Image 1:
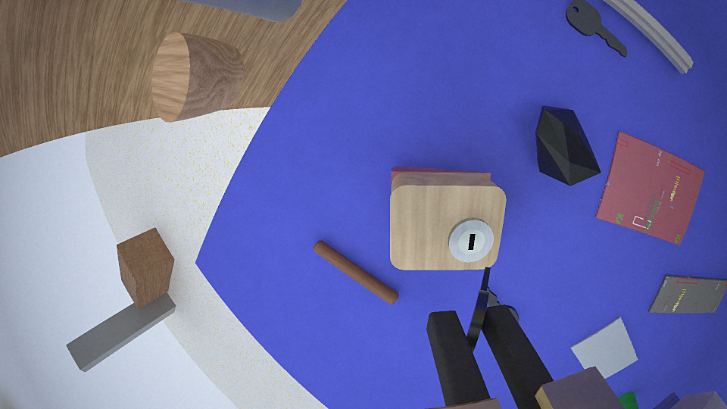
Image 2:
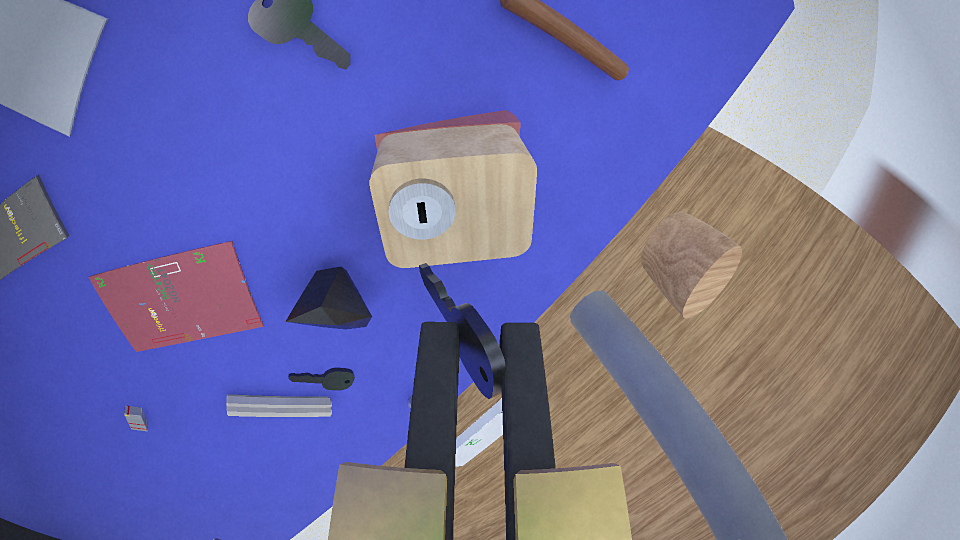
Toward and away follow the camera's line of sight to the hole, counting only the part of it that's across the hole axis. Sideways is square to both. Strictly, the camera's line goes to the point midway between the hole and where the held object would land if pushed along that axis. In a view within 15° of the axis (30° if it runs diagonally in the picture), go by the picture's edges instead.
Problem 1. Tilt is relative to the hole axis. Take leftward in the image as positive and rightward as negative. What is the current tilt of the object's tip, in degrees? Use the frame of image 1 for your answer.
-18°
